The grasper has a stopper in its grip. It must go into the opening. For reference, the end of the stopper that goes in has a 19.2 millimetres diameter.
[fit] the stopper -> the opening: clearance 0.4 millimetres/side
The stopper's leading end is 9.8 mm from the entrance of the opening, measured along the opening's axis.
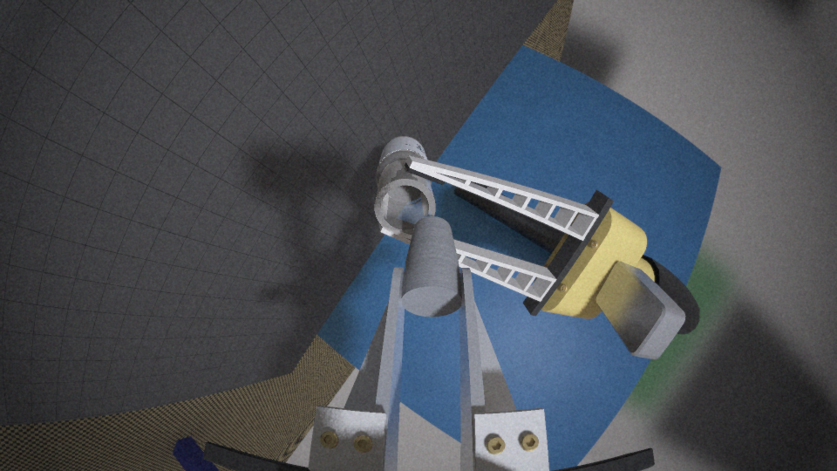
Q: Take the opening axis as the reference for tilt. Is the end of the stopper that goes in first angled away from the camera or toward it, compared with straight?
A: toward
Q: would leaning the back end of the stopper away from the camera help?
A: no
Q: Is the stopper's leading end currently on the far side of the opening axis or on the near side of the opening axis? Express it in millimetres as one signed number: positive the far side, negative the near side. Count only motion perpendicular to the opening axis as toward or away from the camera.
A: 6.6
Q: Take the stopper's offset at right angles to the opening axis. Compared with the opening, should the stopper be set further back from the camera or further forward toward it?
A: Further forward
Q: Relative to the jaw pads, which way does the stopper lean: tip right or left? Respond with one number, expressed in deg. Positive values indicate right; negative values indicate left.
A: 0
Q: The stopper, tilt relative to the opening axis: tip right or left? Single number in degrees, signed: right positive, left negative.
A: 7
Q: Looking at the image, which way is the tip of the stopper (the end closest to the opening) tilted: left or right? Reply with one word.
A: right
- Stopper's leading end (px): [432, 229]
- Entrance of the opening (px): [405, 208]
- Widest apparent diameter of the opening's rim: 48 px
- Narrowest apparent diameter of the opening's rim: 44 px
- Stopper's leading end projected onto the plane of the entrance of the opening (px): [430, 219]
